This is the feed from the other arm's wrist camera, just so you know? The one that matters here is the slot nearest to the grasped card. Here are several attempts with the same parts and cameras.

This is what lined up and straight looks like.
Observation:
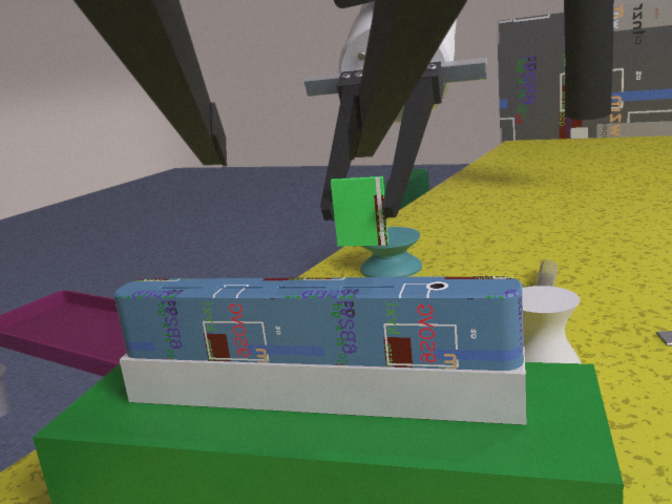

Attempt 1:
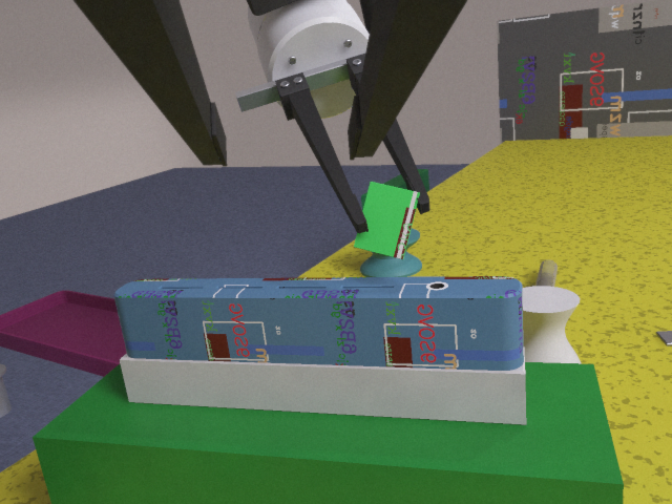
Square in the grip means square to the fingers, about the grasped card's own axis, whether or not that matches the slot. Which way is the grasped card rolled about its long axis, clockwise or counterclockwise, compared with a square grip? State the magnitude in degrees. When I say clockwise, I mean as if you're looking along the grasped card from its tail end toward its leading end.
17.2° clockwise
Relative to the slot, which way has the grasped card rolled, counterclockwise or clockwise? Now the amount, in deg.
0.2° counterclockwise
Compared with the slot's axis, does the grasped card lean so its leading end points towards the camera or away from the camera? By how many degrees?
17.7° towards
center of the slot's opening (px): [367, 286]
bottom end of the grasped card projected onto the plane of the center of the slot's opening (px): [381, 285]

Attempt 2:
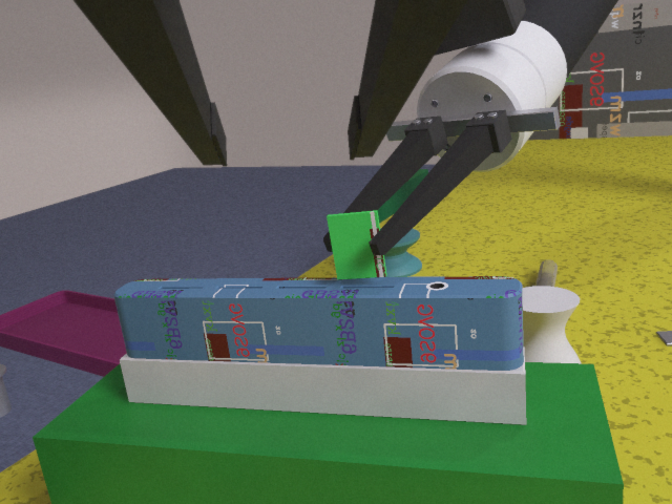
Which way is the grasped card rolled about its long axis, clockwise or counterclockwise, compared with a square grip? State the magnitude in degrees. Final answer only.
22.3° counterclockwise
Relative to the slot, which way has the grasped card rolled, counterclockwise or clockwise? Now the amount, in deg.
0.7° clockwise
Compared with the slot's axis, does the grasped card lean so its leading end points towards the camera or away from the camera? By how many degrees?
0.9° towards
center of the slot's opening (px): [367, 286]
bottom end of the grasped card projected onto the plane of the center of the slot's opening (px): [362, 286]
